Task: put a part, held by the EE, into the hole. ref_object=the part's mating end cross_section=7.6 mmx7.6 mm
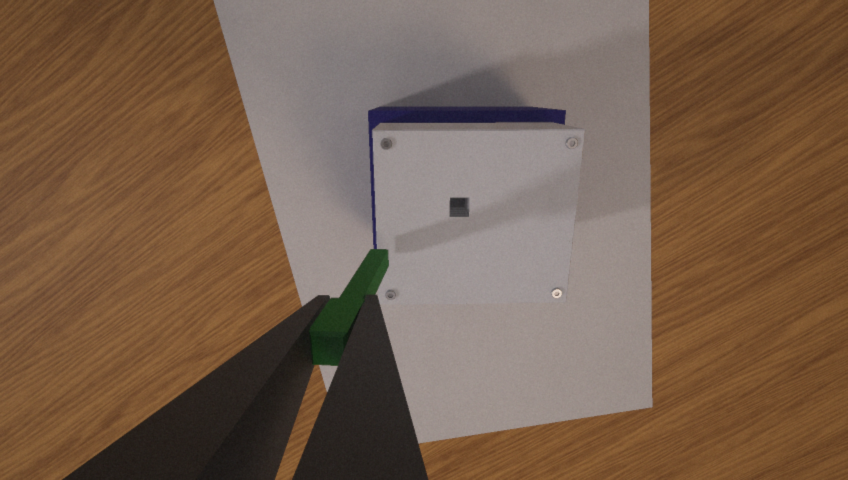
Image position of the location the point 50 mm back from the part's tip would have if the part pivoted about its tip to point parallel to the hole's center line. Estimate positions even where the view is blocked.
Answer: (368, 312)

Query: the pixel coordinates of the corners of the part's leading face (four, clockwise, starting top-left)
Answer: (371, 249), (387, 249), (388, 264), (372, 264)

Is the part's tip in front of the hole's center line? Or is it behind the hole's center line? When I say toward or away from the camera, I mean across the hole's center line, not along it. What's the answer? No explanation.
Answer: behind

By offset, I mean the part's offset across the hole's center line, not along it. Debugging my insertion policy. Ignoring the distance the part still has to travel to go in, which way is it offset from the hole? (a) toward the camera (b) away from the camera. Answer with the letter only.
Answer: b

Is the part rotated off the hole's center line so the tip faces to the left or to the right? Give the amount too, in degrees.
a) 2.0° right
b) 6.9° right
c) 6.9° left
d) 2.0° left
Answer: b

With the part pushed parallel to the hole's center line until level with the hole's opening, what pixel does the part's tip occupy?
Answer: (381, 251)

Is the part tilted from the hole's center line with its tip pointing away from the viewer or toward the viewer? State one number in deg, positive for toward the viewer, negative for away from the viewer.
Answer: -0.4

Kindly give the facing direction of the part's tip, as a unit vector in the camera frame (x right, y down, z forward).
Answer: [0.10, -0.31, 0.95]

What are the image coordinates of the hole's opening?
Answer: (459, 207)

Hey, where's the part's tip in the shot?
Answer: (380, 257)

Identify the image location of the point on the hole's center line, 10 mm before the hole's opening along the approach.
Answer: (461, 213)

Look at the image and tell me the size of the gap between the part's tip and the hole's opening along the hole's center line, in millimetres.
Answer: 7.4 mm
